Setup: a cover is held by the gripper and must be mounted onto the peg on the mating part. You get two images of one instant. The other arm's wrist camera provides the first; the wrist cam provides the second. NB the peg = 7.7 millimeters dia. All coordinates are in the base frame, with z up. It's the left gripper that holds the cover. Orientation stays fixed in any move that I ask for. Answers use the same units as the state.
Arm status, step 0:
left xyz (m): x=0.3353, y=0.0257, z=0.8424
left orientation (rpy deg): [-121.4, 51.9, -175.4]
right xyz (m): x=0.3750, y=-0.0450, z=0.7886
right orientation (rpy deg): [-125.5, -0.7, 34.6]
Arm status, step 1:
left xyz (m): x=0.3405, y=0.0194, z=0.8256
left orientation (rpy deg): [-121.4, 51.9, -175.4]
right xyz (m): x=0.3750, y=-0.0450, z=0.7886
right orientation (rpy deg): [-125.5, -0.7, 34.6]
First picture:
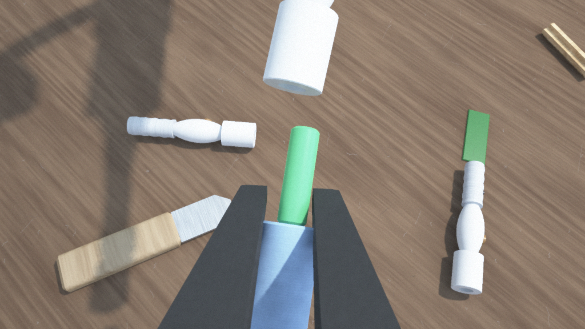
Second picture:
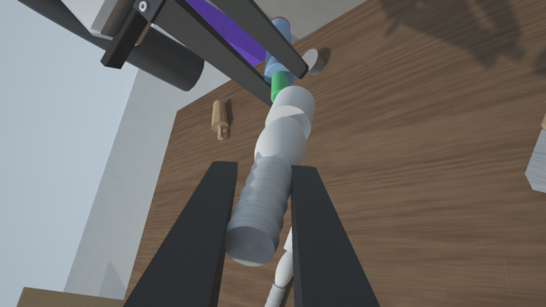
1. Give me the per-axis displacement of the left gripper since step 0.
x=0.0052, y=-0.0063, z=-0.0168
